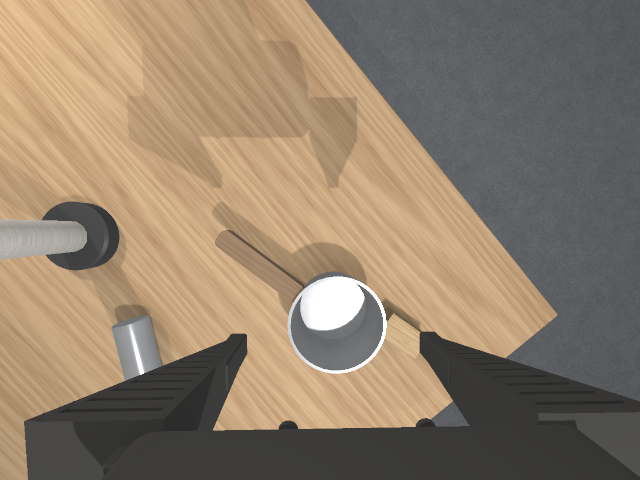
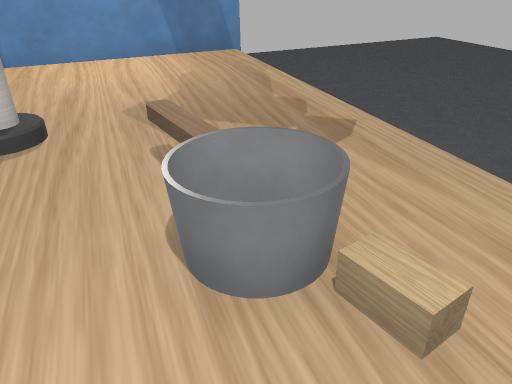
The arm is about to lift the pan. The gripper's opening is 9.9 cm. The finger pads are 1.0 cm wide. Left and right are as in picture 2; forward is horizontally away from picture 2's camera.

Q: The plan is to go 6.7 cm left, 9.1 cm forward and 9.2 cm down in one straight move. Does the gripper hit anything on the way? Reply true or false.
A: false
